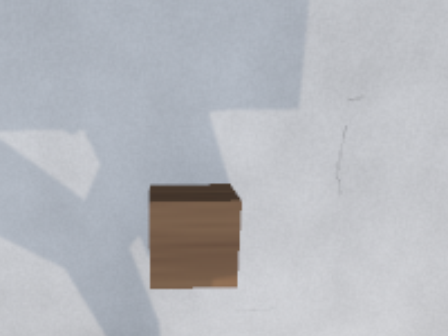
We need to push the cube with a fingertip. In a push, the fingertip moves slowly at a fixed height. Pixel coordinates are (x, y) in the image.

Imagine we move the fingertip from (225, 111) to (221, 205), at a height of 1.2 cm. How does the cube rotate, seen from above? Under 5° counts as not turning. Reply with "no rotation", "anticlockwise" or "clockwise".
clockwise
